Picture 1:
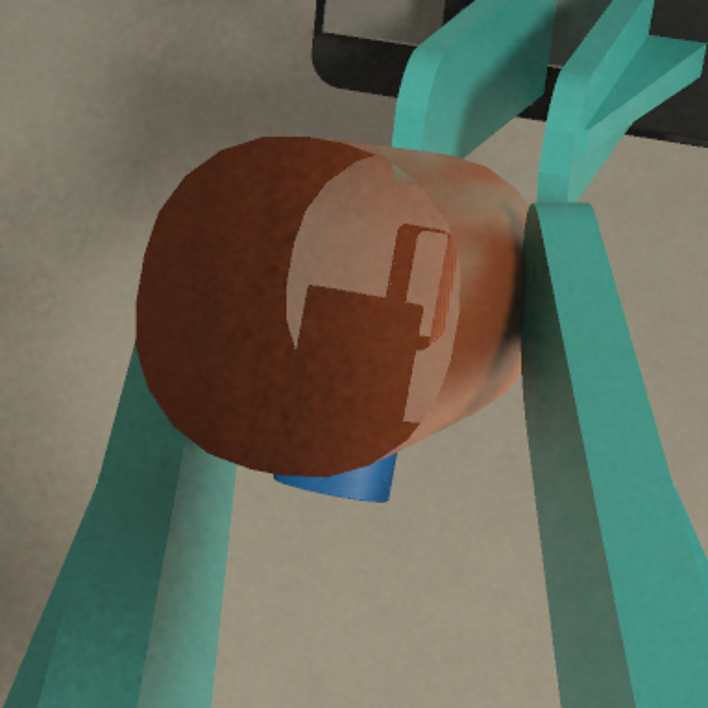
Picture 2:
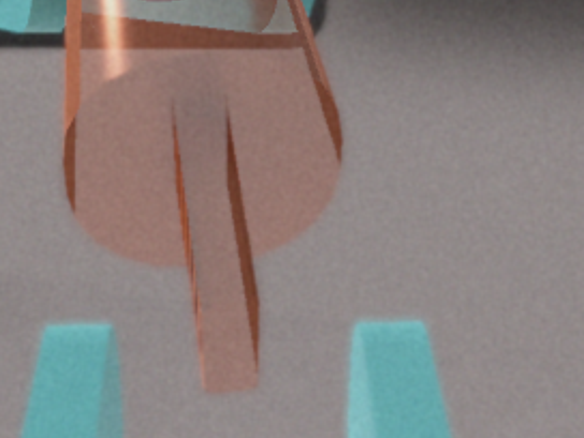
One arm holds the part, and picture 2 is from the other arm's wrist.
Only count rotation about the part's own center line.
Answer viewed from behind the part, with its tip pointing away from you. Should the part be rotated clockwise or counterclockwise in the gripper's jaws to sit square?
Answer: counterclockwise
